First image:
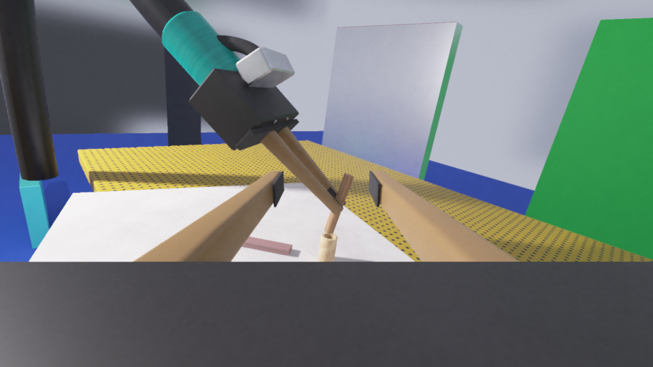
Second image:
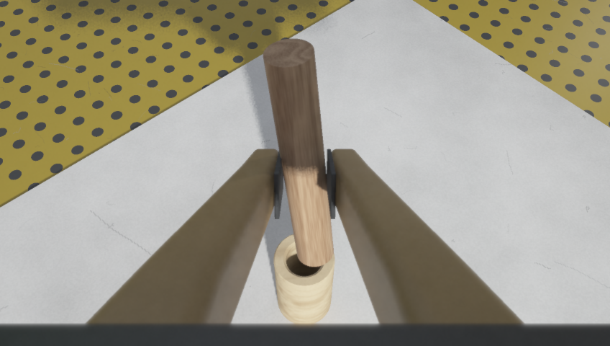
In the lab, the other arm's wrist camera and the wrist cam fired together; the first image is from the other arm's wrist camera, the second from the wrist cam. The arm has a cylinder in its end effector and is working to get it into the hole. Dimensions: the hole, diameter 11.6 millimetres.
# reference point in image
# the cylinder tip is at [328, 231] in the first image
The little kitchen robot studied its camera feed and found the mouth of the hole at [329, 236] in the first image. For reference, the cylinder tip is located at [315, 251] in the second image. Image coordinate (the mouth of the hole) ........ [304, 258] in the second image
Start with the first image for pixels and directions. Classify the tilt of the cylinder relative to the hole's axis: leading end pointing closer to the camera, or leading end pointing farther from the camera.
Closer
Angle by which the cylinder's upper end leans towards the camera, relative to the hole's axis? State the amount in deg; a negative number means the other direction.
-4
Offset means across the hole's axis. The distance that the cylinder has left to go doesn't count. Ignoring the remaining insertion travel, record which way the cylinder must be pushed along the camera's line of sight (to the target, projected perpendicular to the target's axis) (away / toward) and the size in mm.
Away, 3.1 mm
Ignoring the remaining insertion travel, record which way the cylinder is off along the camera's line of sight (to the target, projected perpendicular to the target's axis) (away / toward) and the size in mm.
Toward, 3.1 mm
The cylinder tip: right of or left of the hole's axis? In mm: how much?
Left, 1.9 mm
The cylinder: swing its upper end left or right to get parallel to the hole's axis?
Left
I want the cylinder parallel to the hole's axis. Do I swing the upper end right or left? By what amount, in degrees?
Left, 11°
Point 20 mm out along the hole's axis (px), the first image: [331, 220]
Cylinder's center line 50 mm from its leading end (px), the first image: [343, 191]
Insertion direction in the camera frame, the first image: [-0.13, 0.94, 0.32]
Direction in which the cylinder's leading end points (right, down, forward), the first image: [-0.32, 0.91, 0.25]
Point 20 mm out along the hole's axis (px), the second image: [304, 226]
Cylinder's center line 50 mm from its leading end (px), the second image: [298, 123]
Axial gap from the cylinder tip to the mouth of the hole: 7.3 mm
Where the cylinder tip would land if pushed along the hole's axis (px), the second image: [314, 262]
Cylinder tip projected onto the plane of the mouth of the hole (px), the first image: [327, 237]
